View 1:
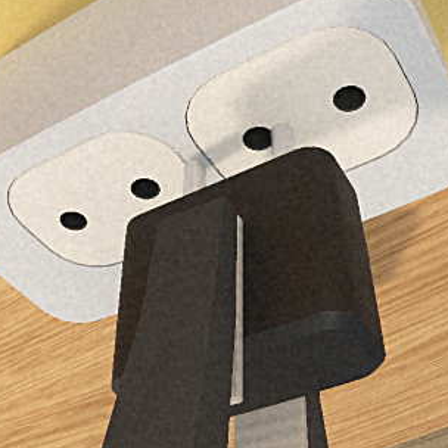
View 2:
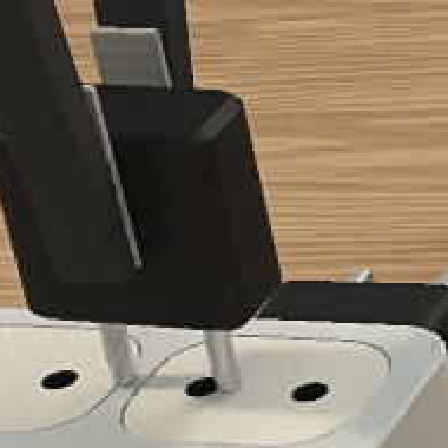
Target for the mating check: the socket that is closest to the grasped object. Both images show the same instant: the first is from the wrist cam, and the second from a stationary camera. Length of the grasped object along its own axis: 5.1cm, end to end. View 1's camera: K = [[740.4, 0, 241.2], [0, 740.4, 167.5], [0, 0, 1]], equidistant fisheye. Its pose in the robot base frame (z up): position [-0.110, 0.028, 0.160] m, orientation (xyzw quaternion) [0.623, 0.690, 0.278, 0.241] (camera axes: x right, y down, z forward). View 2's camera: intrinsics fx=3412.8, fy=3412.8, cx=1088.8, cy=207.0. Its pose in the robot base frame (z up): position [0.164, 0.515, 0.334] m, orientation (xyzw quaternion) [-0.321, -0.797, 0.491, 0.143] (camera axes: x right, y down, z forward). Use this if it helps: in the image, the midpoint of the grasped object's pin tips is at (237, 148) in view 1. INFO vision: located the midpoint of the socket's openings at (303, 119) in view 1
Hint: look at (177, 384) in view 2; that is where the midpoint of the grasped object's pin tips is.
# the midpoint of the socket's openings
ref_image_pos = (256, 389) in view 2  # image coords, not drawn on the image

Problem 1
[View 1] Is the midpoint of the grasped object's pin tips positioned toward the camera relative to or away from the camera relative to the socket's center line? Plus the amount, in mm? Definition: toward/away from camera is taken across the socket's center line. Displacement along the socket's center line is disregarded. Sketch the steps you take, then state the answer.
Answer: View 1: tip at (237, 148), socket at (303, 119)
View 2: tip at (177, 384), socket at (256, 389)
Let g be the gap along the axis, d the offset away from view 1's camera, and s the offset to the right in view 1
s ≈ -12.7 mm
In view 1 it looks 4.2 mm out along the axis: 0.64 g + 0.77 d + 0.06 s = 4.2
In view 2 it looks 3.9 mm out along the axis: 0.87 g - 0.26 d - 0.41 s = 3.9
Solving: g = 0.3 mm, d = 6.2 mm
=> 6.2 mm away

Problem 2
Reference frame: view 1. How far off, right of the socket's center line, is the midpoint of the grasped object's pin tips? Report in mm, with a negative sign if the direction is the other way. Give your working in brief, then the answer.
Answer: Tip at (237, 148), socket at (303, 119)
Gap along the axis ≈ 0.3 mm
Pushed straight in, it lands at (237, 147)
Its miss has a component of 67.5 px left
Scale that way ≈ 5.31 px/mm
Offset = 67.5 / 5.31 = 12.7 mm
=> -12.7

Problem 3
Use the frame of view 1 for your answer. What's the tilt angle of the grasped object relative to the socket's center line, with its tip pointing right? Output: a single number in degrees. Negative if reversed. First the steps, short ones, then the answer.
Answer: Tip at (237, 148)
50 mm back along its center line: (245, 377)
If it were straight, that would be at (240, 377)
The difference has a component of 4.8 px right
At about 6.86 px/mm, that's 4.8 / 6.86 = 0.7 mm
Its tail end leans asin(0.7 / 50) = 1° that way, so its tip points left
=> -1
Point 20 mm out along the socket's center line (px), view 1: (312, 195)
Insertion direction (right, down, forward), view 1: [-0.01, -0.68, 0.73]
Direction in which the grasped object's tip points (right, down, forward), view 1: [-0.03, -0.68, 0.73]
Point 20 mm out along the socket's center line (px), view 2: (231, 283)
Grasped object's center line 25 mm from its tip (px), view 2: (145, 252)
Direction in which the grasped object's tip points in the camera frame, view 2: [0.08, 0.87, 0.49]
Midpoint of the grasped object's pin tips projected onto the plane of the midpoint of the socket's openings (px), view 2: (178, 385)

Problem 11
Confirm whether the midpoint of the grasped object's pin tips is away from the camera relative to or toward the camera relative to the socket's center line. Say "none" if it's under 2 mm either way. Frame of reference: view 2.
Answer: Away

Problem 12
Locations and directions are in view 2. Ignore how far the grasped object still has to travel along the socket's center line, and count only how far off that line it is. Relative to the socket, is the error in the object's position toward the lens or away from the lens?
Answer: Away from the lens
